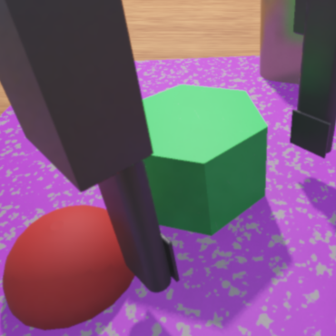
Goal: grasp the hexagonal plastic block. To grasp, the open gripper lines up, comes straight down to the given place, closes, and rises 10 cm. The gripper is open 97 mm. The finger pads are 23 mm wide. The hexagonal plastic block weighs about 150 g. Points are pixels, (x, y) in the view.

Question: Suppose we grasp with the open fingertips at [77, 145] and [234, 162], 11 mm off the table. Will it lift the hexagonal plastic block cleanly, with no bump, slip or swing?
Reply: No.
